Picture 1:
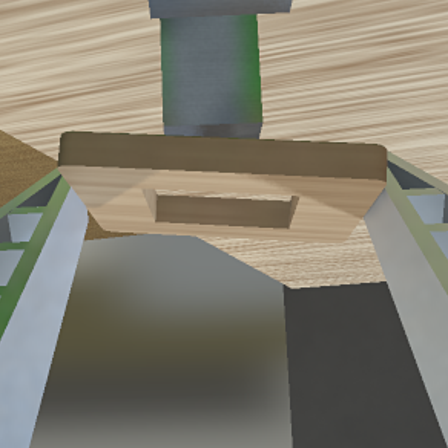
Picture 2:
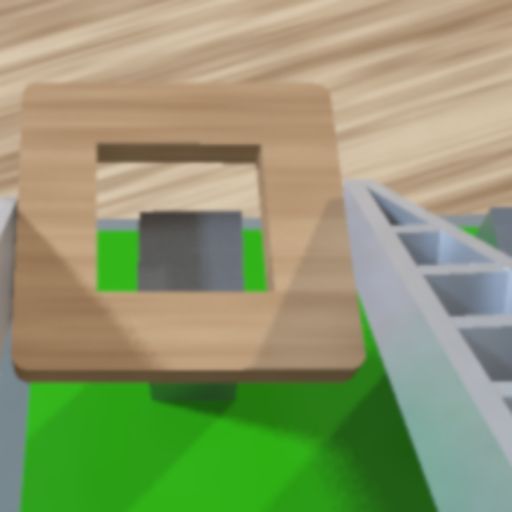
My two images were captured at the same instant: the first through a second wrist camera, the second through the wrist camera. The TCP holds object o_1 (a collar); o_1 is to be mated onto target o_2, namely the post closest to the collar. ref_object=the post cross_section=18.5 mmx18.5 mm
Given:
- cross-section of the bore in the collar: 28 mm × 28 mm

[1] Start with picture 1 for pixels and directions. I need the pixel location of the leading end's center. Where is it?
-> (222, 180)

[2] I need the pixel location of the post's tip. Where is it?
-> (212, 140)

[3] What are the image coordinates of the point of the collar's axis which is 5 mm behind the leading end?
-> (221, 205)

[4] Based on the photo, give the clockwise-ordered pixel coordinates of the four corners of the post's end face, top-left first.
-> (163, 126), (263, 122), (255, 152), (166, 155)

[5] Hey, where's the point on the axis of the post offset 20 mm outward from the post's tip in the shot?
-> (216, 239)

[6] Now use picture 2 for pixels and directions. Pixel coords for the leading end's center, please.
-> (179, 233)

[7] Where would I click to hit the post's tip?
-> (190, 255)

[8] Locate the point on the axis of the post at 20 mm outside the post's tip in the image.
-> (188, 196)

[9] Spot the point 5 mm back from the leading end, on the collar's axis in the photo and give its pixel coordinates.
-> (181, 218)

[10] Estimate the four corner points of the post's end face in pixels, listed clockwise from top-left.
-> (139, 211), (241, 210), (244, 303), (136, 303)

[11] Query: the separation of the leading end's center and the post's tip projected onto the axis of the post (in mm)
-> 8 mm

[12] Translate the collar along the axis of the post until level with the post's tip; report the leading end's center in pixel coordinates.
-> (180, 255)

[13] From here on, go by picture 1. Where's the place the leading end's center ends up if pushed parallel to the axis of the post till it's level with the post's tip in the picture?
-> (220, 139)

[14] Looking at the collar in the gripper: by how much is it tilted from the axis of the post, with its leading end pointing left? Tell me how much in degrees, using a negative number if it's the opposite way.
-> -6

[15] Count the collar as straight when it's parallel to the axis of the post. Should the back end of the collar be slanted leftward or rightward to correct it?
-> It should be slanted rightward.

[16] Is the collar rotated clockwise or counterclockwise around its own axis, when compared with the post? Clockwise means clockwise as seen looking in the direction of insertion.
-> counterclockwise

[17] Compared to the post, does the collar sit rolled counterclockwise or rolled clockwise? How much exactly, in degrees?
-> counterclockwise, 2°
